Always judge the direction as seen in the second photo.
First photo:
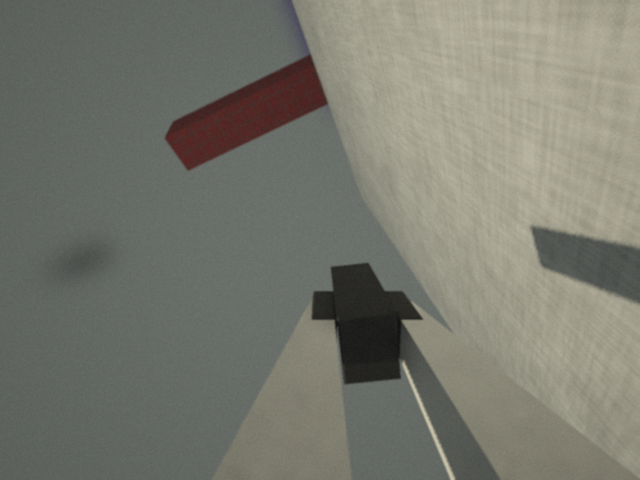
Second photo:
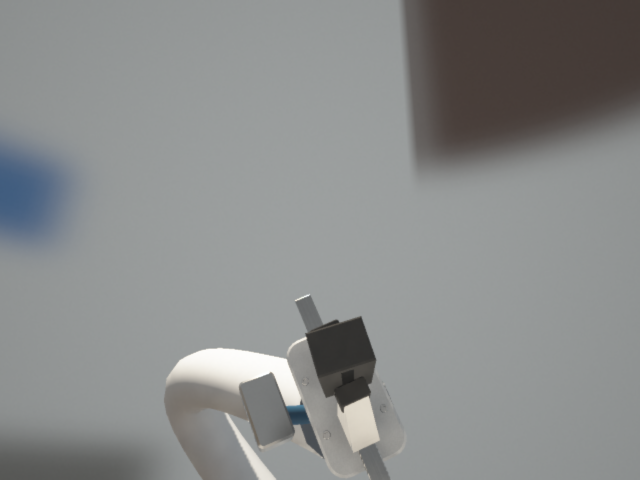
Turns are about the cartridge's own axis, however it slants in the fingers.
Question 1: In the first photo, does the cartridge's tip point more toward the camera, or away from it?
Away
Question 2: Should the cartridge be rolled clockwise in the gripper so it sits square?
No
